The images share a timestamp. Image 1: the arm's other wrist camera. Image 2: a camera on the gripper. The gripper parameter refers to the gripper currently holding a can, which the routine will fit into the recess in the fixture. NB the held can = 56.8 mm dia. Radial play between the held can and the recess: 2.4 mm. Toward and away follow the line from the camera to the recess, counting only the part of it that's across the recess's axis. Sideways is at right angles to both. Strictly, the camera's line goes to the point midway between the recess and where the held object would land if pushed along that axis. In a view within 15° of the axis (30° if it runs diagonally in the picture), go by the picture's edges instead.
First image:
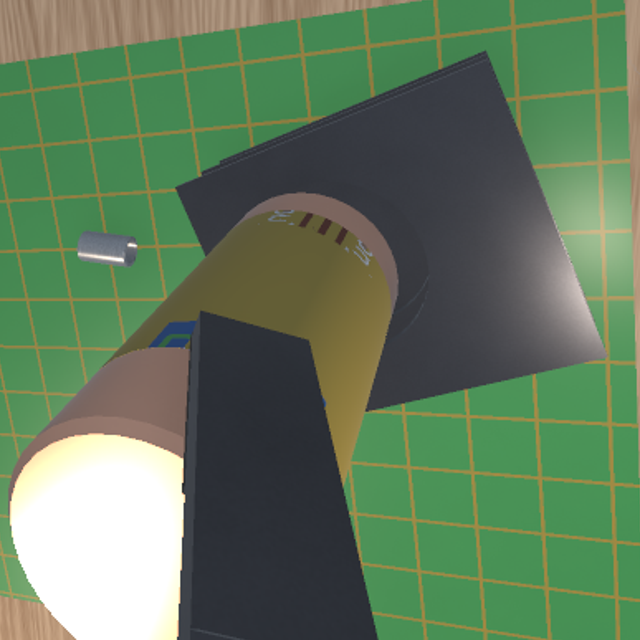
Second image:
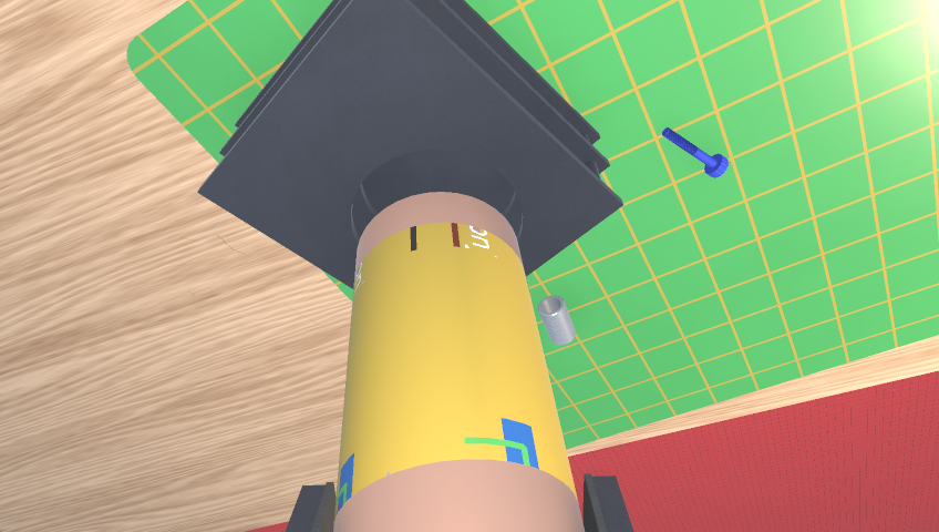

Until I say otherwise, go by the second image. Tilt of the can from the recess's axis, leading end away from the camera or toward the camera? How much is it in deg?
Away, 1 deg

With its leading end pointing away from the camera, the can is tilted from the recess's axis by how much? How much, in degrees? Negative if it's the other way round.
1

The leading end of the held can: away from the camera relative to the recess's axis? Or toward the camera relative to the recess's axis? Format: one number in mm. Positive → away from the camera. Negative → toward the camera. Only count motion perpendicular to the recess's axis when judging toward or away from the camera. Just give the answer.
6.2

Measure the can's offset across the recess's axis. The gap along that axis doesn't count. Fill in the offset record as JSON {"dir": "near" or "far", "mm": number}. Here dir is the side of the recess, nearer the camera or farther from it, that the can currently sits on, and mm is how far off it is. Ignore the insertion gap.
{"dir": "far", "mm": 6.2}

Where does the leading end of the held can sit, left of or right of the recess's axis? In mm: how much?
Right, 0.8 mm

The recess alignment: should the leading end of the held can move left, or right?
Left
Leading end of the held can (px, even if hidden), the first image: (309, 273)
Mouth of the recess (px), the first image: (333, 270)
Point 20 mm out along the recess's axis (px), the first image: (321, 292)
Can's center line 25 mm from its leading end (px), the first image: (289, 308)
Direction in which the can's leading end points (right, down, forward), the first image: [0.36, -0.29, 0.89]
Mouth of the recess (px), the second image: (437, 224)
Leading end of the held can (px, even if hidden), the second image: (438, 256)
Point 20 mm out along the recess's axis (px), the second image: (435, 260)
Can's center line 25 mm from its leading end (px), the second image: (441, 305)
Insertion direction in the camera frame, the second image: [-0.01, -0.66, 0.75]
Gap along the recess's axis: 10.3 mm
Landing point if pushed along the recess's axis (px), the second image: (439, 238)
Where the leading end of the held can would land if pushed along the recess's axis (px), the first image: (316, 263)
